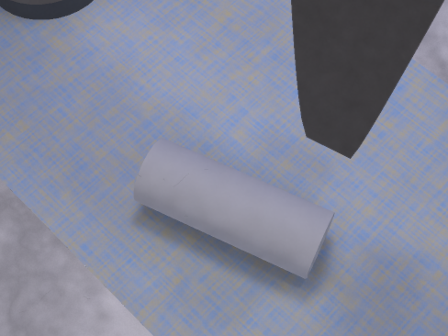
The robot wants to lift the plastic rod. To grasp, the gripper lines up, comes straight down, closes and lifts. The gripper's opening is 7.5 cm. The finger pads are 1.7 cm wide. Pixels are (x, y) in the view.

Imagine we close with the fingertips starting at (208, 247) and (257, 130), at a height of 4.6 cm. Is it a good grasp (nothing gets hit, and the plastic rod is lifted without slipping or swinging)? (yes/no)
no
